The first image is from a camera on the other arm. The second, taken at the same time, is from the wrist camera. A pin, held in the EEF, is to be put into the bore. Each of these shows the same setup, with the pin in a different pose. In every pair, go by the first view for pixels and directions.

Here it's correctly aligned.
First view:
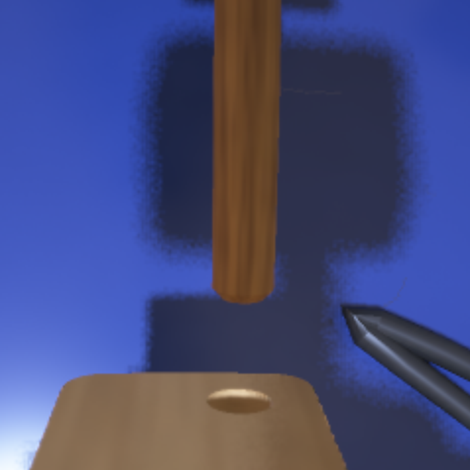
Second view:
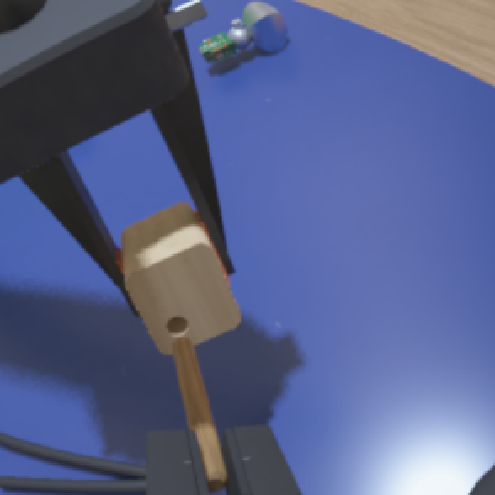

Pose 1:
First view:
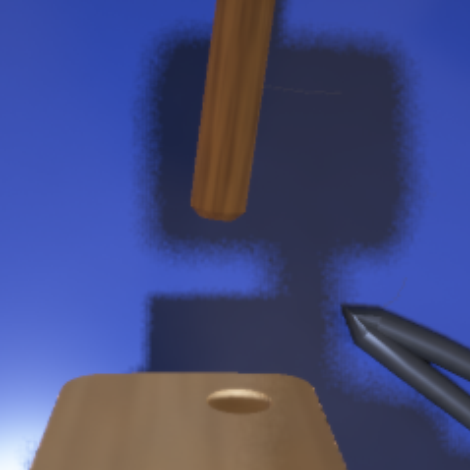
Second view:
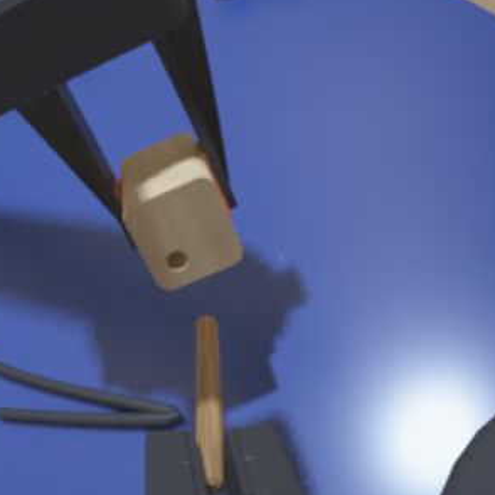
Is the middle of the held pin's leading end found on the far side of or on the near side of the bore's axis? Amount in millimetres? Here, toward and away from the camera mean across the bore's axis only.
12 mm to the far side
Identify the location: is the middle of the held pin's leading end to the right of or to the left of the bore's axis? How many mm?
3 mm left
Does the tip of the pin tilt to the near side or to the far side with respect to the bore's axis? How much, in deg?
1° to the far side

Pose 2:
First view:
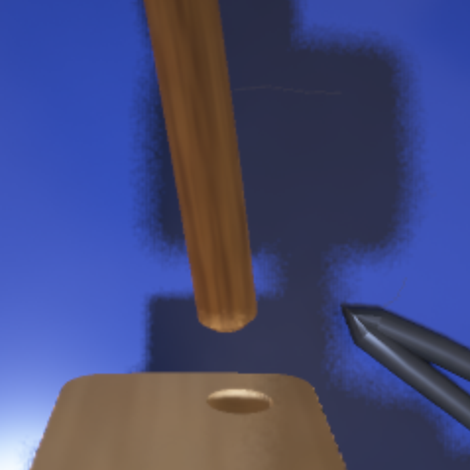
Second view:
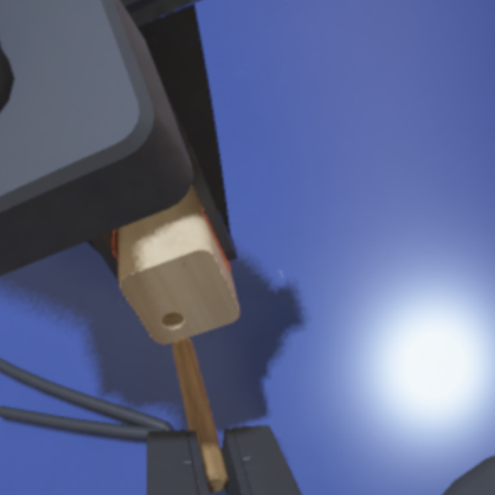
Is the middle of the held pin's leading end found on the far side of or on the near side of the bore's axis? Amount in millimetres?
3 mm to the far side
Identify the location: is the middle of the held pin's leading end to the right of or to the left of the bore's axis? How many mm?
1 mm left
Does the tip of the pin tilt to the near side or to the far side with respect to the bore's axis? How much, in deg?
16° to the far side

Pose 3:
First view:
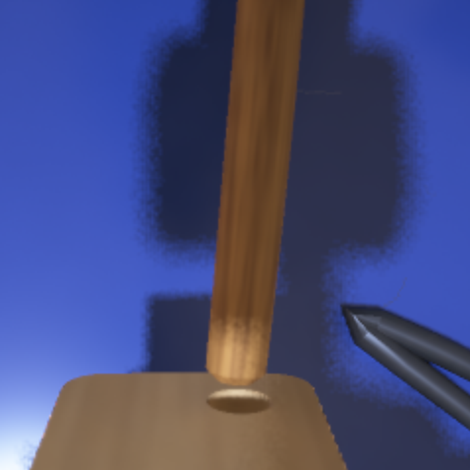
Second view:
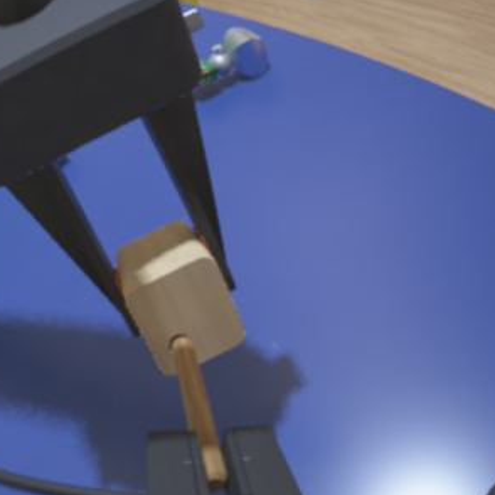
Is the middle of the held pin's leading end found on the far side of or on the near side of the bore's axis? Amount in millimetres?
1 mm to the near side
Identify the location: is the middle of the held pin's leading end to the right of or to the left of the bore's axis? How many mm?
1 mm left
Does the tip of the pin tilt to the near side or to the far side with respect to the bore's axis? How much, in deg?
2° to the near side

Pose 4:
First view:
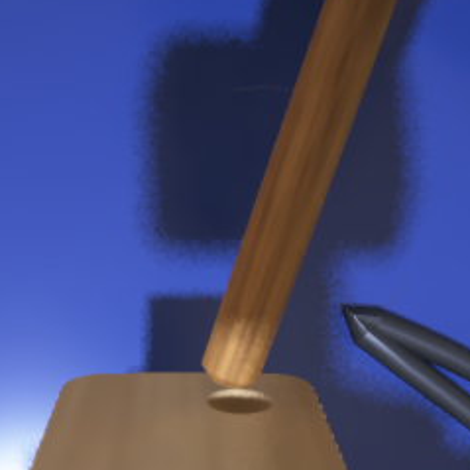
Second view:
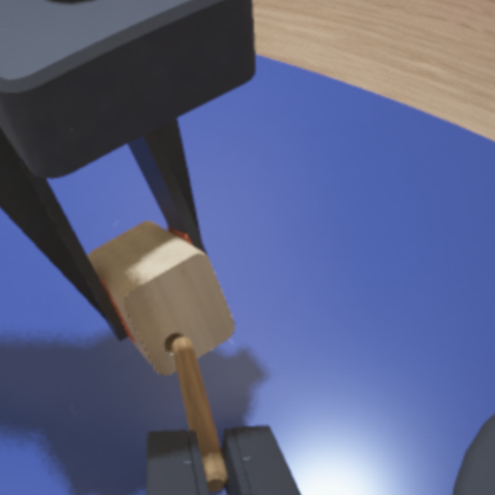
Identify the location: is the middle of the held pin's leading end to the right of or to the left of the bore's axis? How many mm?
1 mm left
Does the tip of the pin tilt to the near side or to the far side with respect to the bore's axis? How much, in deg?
1° to the far side
